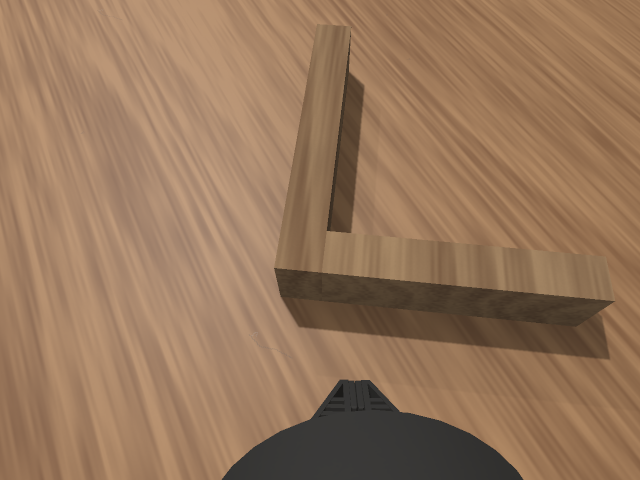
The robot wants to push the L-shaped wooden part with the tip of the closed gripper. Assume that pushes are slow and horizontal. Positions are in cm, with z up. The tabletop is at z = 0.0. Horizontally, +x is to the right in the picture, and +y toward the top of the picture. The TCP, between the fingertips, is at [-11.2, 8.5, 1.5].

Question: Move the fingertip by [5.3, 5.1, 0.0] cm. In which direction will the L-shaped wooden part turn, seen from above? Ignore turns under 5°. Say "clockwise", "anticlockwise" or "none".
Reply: anticlockwise

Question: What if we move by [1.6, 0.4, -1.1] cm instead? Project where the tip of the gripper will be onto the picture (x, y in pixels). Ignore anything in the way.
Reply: [393, 396]

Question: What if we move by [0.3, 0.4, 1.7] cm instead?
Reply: [366, 378]

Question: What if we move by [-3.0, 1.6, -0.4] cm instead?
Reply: [273, 359]
